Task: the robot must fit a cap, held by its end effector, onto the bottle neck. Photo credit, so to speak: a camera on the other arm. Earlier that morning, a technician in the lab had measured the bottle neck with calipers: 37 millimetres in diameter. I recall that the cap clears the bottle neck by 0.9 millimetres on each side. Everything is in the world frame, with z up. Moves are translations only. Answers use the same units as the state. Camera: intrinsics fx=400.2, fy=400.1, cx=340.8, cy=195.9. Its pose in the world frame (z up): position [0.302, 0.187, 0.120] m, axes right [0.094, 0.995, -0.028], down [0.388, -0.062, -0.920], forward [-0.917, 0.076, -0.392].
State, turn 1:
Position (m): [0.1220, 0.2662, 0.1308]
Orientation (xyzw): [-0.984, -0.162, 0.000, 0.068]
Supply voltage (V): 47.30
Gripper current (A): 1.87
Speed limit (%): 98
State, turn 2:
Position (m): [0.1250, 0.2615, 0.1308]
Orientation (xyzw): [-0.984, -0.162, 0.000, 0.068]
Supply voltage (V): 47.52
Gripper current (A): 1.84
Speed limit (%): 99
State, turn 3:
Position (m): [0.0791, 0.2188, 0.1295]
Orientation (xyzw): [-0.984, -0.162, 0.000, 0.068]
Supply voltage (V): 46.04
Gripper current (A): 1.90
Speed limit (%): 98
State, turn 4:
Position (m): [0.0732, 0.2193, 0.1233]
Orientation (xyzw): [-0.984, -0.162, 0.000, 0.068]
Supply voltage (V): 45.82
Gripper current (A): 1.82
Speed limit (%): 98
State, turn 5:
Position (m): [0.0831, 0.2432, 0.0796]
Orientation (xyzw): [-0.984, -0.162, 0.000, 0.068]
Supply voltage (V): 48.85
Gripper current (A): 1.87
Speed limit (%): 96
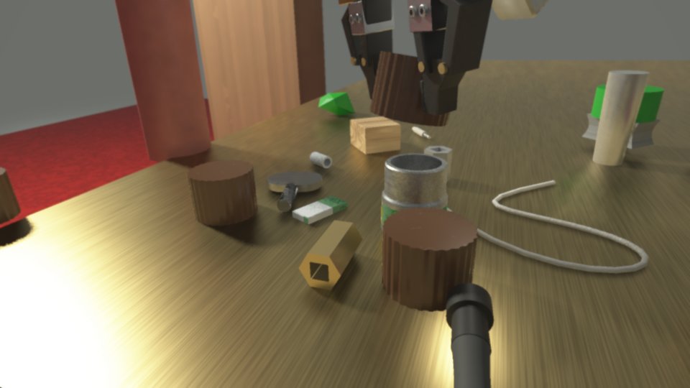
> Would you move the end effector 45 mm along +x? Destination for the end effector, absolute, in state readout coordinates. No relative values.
[0.1281, 0.2432, 0.0796]
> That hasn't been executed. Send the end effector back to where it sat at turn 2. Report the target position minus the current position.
[0.0419, 0.0183, 0.0512]
